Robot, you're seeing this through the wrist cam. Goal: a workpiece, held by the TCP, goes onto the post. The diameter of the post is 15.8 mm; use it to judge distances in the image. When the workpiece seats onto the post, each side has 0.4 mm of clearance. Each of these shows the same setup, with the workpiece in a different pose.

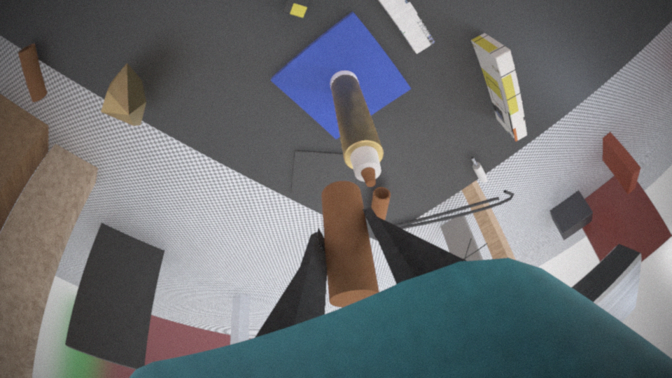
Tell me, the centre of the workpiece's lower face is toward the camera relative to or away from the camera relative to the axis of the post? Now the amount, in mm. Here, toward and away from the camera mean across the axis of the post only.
Away, 3.1 mm

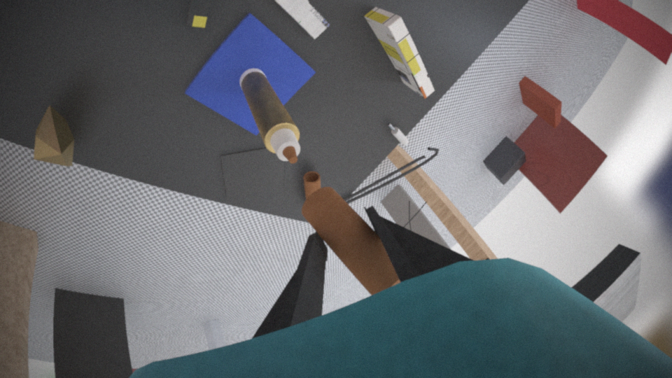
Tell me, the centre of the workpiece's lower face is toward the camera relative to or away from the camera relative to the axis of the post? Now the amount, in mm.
Away, 6.2 mm
